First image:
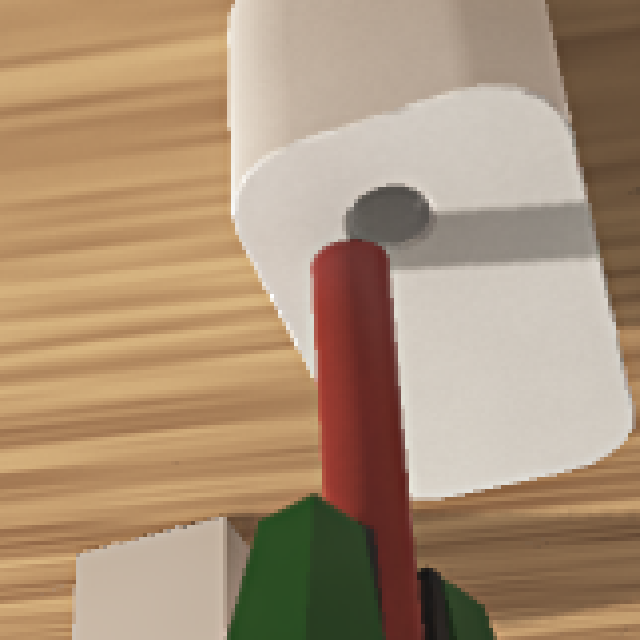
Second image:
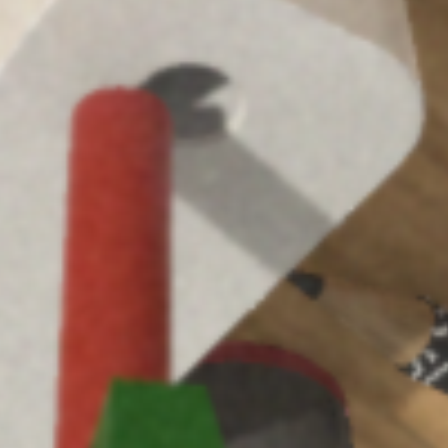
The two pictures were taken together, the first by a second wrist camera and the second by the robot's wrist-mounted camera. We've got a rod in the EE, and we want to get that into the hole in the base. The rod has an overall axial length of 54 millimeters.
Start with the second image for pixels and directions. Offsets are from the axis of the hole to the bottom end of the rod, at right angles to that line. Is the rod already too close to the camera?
Yes
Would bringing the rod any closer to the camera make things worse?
Yes
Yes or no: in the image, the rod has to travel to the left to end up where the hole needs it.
No
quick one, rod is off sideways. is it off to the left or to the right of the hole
to the left
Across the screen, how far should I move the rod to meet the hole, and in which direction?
5 mm to the right
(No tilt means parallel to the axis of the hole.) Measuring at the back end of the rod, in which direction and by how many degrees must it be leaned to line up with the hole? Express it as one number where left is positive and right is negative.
-2°
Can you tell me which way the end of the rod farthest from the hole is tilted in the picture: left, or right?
Left
